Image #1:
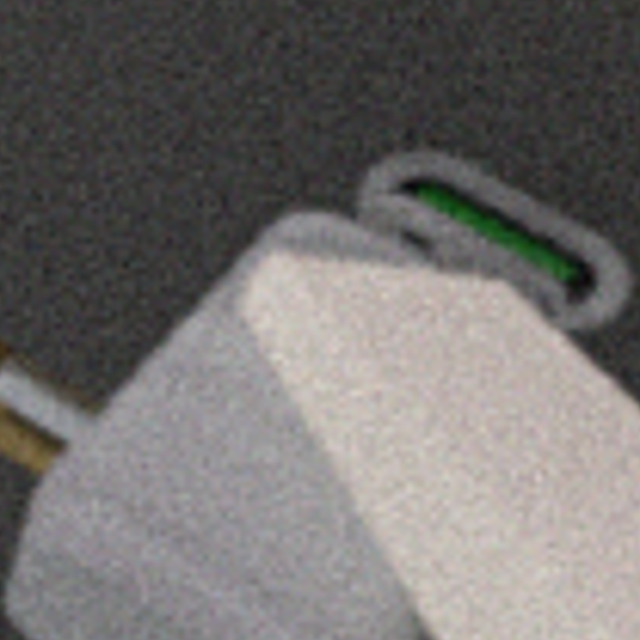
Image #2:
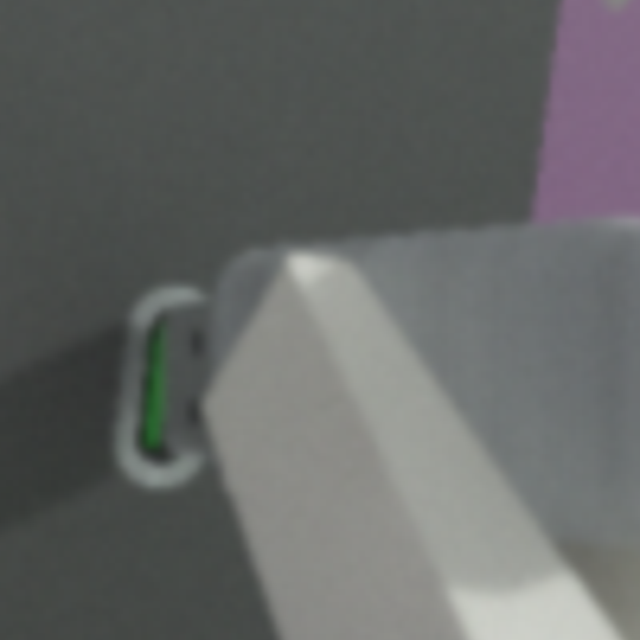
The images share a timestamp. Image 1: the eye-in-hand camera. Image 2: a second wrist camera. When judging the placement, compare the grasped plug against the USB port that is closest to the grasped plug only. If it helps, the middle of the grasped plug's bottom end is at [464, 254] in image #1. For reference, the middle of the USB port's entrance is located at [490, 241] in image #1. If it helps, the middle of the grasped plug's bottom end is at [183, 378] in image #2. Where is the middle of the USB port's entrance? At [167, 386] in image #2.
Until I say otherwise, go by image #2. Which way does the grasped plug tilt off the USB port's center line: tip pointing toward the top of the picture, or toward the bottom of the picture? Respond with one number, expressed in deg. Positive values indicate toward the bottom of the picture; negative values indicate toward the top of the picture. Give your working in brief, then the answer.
Tip at [183, 378]
30 mm back along its center line: [611, 381]
If it were straight, that would be at [599, 461]
The difference has a component of 81.3 px toward the top of the picture
At about 25.28 px/mm, that's 81.3 / 25.28 = 3.2 mm
Its rear end leans asin(3.2 / 30) = 6° that way, so its tip points toward the bottom of the picture
=> 6

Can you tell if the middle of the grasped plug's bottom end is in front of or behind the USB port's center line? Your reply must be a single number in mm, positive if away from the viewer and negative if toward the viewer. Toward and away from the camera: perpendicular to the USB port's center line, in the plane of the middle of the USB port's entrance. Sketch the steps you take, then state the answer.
Image #2: tip at [183, 378], USB port at [167, 386]
Image #1: tip at [464, 254], USB port at [490, 241]
Let g be the gap along the axis, d the offset away from image #2's camera, and s the offset downward in image #2
s ≈ -0.6 mm
In image #2 it looks 0.7 mm out along the axis: 0.49 g + 0.87 d = 0.7
In image #1 it looks 0.9 mm out along the axis: 0.48 g - 0.81 d + 0.33 s = 0.9
Solving: g = 1.9 mm, d = -0.2 mm
=> -0.2

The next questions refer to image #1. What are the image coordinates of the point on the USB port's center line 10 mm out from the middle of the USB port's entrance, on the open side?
[444, 349]

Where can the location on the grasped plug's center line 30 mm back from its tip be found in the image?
[217, 573]

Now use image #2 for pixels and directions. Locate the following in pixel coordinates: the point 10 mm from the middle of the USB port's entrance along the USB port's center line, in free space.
[275, 409]

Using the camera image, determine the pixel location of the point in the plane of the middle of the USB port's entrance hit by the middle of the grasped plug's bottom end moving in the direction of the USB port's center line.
[165, 374]

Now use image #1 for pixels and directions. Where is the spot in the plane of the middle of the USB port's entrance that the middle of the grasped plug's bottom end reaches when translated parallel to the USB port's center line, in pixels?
[472, 236]
